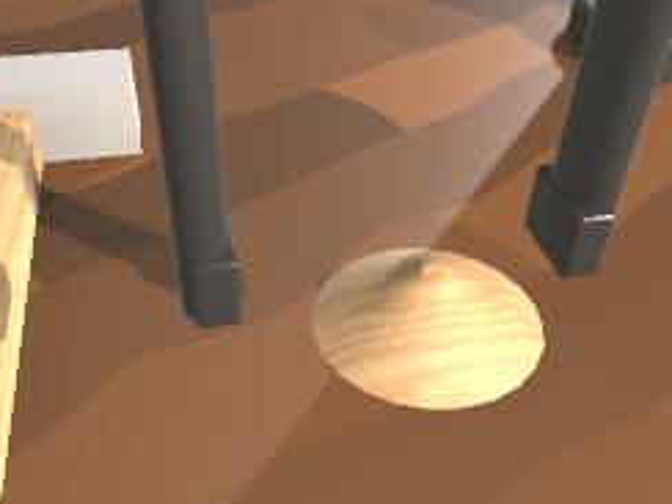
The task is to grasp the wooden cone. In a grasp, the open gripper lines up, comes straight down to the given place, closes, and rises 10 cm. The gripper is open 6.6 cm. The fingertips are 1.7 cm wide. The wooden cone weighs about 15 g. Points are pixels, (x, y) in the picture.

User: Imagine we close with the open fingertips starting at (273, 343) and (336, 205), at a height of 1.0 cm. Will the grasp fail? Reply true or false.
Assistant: true
